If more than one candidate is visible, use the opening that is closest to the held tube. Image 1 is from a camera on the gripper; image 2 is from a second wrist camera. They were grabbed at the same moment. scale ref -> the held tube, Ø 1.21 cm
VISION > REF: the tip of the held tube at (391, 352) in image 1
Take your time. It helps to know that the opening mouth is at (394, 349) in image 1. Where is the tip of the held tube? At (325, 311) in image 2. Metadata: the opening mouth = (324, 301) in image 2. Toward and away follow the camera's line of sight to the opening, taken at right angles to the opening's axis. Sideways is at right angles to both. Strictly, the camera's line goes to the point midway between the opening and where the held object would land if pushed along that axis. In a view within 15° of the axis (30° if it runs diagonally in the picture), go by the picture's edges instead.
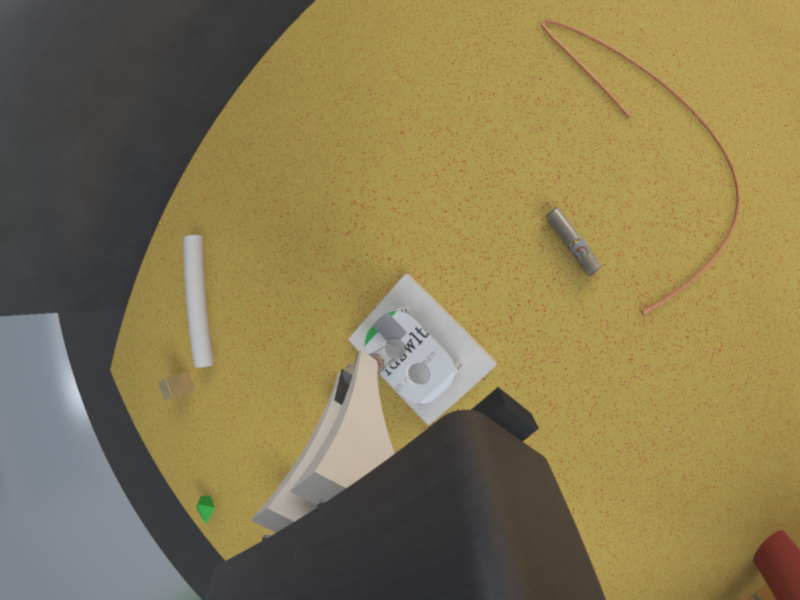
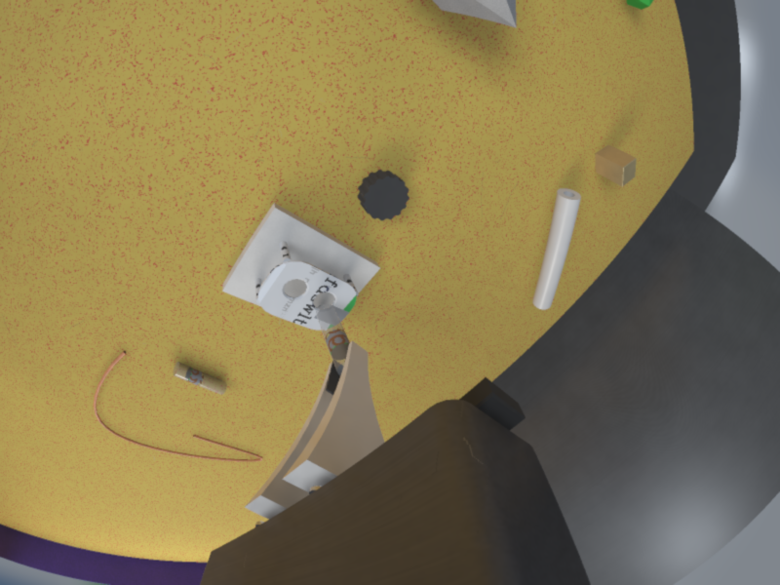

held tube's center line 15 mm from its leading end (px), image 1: (381, 359)
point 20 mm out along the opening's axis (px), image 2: (332, 323)
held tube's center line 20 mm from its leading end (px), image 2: (333, 332)
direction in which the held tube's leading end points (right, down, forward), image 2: [-0.39, -0.55, 0.74]
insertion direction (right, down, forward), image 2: [-0.37, -0.61, 0.70]
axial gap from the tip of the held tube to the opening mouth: 0.93 cm
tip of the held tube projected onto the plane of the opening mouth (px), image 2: (321, 301)
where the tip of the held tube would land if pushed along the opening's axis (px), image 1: (396, 350)
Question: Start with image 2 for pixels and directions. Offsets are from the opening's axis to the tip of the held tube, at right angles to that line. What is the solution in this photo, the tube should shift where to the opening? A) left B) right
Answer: B
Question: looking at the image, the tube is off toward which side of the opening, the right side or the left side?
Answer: the left side
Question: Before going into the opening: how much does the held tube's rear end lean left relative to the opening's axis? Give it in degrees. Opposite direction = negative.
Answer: -2
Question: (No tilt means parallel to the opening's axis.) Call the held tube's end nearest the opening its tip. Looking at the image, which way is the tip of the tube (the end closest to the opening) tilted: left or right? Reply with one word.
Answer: left
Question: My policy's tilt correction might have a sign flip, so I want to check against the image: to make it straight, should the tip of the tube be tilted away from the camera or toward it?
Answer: The tip should be tilted toward the camera.
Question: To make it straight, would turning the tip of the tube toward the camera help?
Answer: Yes
